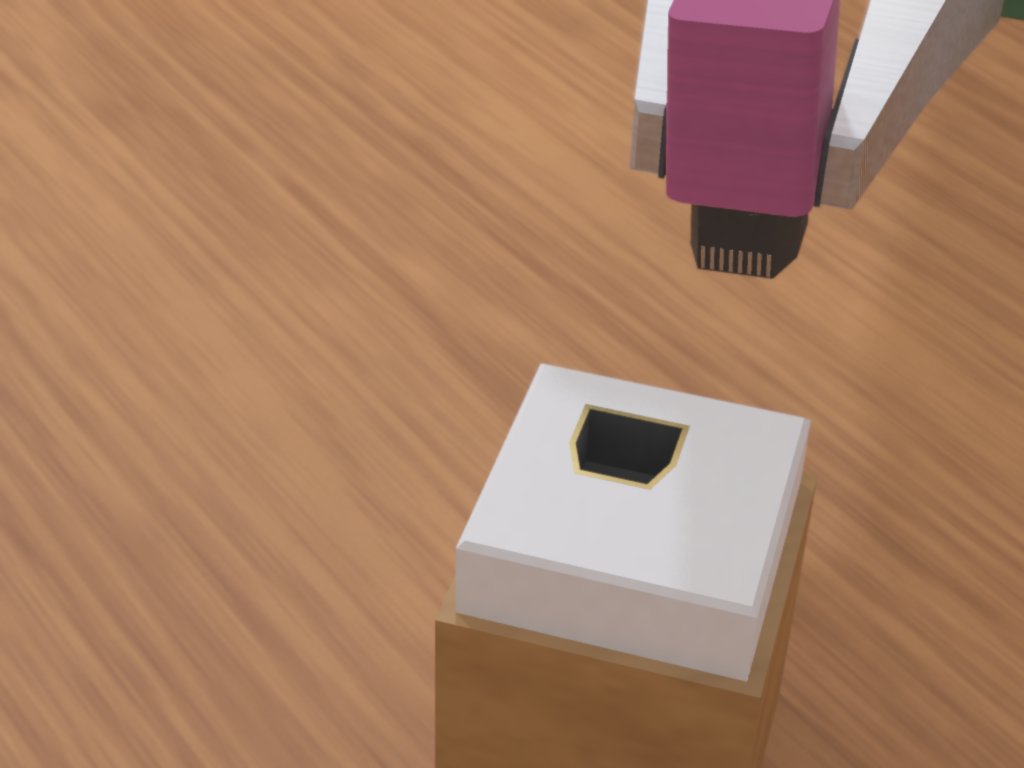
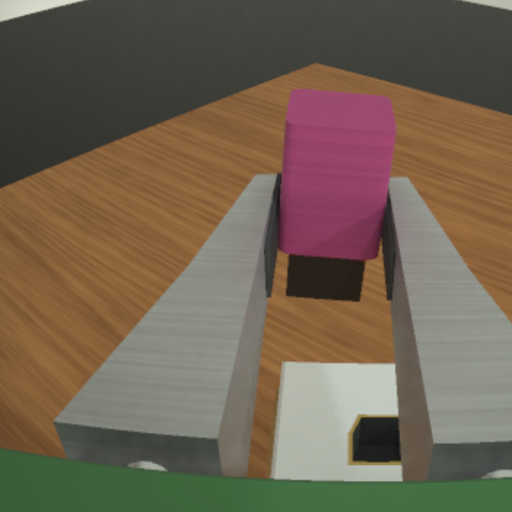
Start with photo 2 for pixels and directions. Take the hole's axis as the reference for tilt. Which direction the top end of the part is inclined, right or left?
It is inclined to the right.
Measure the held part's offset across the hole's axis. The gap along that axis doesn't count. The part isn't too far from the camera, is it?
Yes, it is.
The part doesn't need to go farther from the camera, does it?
No, it doesn't.
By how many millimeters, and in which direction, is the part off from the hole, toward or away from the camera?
4 mm away from the camera
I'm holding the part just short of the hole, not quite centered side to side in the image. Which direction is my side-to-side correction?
Rightward.
